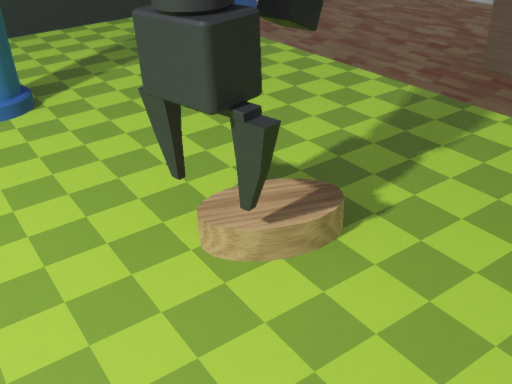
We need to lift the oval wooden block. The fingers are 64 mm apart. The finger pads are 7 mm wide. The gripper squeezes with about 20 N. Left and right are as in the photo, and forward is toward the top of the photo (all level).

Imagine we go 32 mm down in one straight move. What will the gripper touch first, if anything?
The oval wooden block
